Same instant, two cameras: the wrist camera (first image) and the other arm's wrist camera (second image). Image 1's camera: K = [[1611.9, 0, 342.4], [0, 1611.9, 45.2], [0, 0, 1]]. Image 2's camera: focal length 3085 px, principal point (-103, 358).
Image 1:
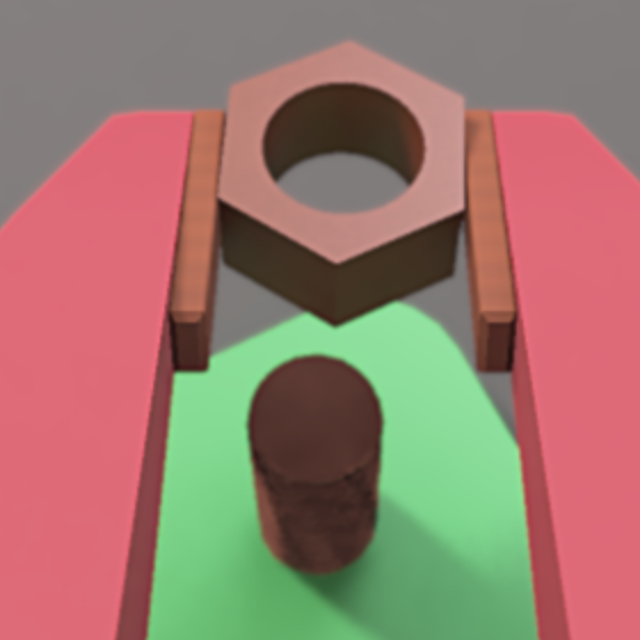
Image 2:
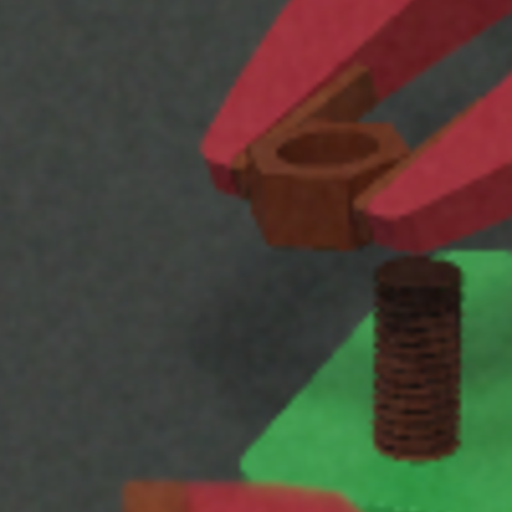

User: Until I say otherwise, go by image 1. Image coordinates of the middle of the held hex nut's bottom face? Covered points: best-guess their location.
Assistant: (341, 217)

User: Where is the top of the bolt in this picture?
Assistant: (314, 414)

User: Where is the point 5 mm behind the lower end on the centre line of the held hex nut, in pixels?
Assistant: (342, 176)

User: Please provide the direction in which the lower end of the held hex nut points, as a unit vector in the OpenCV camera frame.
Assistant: [-0.02, 0.64, 0.77]

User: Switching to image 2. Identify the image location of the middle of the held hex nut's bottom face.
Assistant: (332, 222)

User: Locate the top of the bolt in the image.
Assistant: (419, 270)

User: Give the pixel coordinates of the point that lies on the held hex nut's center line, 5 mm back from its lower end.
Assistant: (329, 179)

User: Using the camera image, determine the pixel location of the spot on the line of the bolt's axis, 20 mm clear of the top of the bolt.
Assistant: (422, 96)

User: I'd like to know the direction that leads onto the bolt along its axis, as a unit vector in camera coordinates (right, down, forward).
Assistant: [0.05, 0.93, 0.37]

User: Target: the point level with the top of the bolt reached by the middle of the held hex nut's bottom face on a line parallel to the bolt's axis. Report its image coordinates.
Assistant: (332, 291)

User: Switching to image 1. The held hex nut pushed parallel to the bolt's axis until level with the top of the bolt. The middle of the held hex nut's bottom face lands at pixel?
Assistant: (341, 269)

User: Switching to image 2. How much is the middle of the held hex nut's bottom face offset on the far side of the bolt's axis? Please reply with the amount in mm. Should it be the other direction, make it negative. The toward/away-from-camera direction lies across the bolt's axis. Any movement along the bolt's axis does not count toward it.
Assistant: -6.9

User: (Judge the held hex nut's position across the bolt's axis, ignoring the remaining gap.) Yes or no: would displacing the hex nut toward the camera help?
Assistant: No

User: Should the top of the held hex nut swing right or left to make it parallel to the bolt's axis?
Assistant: Right

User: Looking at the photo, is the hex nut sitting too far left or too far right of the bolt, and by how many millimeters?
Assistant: Too far left, 9.4 mm

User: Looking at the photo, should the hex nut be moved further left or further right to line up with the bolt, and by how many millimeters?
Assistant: Further right, 9.4 mm

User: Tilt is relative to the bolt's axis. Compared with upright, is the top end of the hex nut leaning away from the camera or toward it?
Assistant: toward

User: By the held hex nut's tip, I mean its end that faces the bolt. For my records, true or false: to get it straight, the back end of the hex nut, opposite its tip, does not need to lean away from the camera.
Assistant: False
